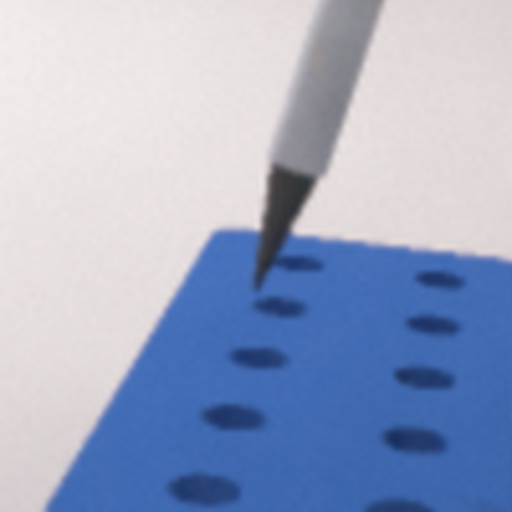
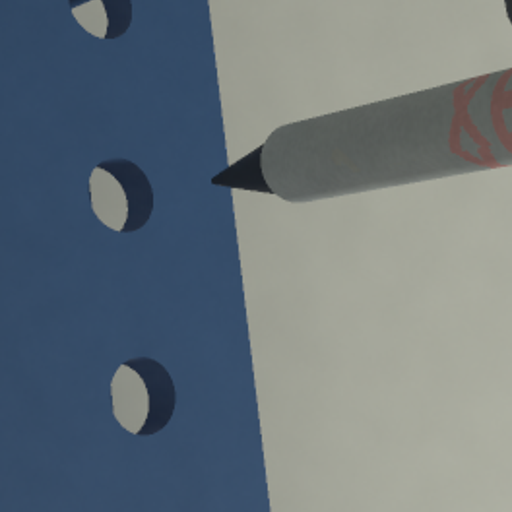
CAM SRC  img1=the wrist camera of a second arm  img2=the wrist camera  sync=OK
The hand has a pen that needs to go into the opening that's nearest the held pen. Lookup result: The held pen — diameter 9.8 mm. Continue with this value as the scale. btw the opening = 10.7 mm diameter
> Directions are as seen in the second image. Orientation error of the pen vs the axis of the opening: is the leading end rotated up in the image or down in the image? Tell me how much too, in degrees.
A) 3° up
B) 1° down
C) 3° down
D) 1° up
A
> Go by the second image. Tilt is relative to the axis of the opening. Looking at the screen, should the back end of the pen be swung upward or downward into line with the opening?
upward
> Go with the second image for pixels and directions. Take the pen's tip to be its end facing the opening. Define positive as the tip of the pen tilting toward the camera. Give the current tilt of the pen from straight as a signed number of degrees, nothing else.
-14
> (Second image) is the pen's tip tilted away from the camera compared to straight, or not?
yes
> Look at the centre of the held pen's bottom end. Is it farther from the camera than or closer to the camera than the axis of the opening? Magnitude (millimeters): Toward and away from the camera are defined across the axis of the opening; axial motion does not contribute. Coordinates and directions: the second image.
closer, 2.0 mm
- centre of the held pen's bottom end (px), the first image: (255, 290)
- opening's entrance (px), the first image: (234, 417)
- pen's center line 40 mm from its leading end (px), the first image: (337, 42)
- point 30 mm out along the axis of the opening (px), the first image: (249, 231)
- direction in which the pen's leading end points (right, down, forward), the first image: [-0.31, 0.94, 0.15]
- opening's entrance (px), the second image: (121, 194)
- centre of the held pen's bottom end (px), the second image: (214, 180)
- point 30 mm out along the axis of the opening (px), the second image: (271, 144)
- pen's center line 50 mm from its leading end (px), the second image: (445, 131)
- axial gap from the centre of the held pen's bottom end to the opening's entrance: 20.1 mm
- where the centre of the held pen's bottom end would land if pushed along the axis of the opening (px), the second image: (115, 213)
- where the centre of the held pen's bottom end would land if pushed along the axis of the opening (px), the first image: (245, 412)
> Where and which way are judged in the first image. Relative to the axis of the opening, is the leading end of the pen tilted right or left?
left
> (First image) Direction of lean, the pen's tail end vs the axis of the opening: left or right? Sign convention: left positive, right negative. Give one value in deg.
-13
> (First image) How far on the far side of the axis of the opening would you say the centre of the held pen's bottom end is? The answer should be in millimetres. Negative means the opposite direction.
2.4
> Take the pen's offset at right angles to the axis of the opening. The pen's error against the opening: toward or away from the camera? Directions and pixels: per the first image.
Away
